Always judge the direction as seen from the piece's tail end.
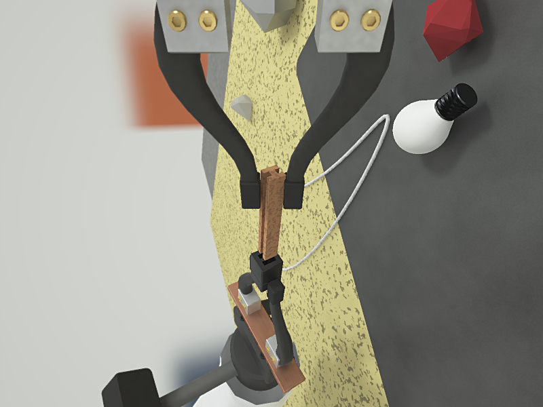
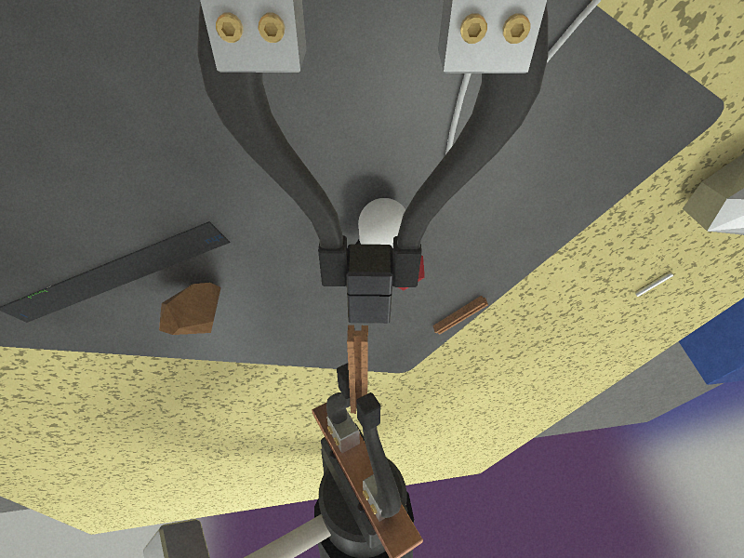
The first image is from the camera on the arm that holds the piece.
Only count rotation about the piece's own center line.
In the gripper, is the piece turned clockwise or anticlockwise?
Anticlockwise
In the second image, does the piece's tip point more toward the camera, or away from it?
Toward
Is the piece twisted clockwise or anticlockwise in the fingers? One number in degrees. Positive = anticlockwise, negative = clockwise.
30.6
